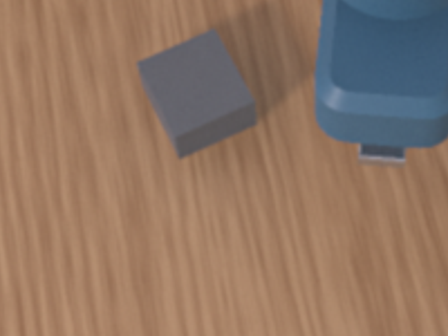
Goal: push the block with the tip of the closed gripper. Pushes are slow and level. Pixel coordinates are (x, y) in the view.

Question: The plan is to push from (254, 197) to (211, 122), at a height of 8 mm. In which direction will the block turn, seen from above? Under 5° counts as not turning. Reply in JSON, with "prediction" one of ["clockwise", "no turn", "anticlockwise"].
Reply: {"prediction": "no turn"}
